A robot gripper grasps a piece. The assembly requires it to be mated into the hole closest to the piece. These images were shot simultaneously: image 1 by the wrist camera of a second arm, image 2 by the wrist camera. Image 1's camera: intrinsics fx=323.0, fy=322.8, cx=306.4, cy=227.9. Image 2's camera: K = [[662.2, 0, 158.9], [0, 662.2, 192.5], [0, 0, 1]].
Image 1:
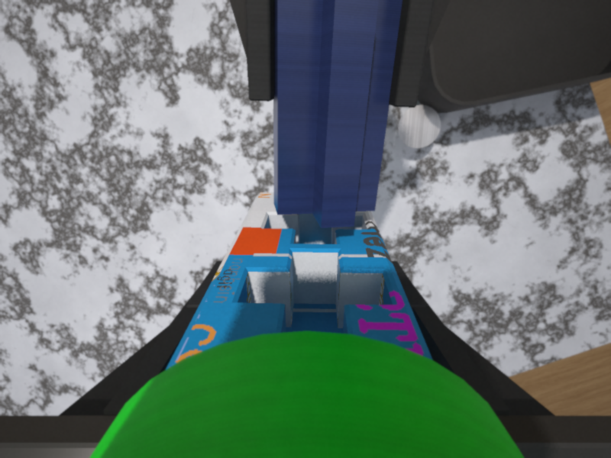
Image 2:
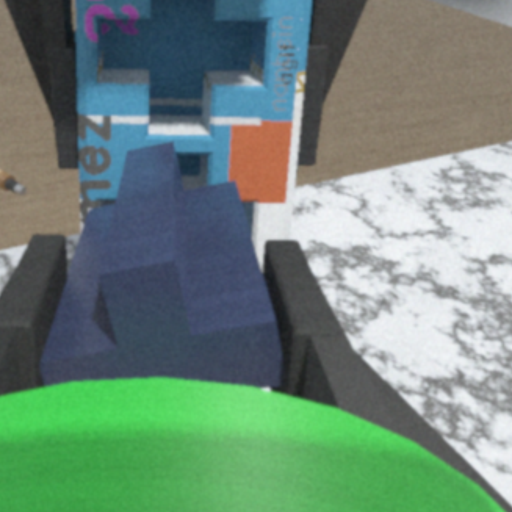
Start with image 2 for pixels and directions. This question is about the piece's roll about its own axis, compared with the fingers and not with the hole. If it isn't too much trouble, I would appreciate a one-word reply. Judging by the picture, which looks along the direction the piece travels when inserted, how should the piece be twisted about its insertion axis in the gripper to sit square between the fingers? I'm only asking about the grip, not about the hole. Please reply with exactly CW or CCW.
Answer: CW
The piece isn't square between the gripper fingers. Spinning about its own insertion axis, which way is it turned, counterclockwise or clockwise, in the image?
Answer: counterclockwise
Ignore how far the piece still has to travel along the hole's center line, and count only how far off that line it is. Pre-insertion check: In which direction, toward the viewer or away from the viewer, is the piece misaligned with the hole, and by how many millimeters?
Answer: Toward the viewer, 7.4 mm
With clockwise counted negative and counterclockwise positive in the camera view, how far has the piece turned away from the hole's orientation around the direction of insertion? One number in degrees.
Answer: +13.2°
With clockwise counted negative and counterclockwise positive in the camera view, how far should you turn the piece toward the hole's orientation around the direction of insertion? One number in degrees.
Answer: -13.2°
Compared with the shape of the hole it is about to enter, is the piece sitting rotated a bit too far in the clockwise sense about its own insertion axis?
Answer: No
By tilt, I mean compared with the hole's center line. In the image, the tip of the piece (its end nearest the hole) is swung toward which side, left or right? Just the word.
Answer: right
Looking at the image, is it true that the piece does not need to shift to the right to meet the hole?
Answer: No
